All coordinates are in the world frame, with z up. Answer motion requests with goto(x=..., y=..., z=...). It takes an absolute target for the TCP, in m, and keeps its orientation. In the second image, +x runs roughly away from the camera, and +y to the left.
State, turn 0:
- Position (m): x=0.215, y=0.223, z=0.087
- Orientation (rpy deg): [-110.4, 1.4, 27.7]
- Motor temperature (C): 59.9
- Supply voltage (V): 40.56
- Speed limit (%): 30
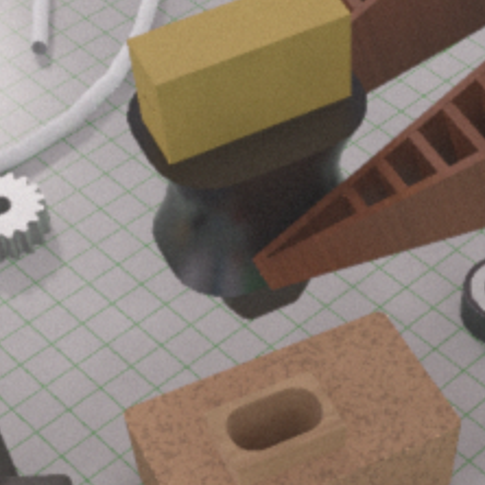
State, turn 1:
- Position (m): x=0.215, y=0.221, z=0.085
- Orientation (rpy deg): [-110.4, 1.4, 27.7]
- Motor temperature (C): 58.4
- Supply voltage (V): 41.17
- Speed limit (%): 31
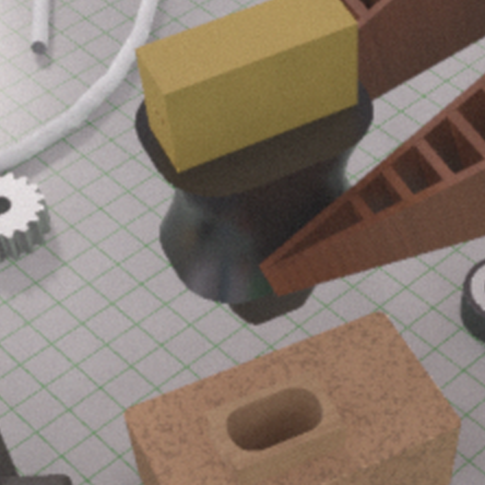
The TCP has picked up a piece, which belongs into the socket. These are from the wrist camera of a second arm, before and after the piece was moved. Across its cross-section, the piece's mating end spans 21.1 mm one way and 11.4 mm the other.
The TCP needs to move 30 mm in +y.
goto(x=0.215, y=0.251, z=0.085)
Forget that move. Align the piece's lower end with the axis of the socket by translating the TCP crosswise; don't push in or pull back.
goto(x=0.202, y=0.221, z=0.085)
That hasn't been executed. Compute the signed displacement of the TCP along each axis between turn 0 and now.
x=0.000, y=-0.002, z=-0.002
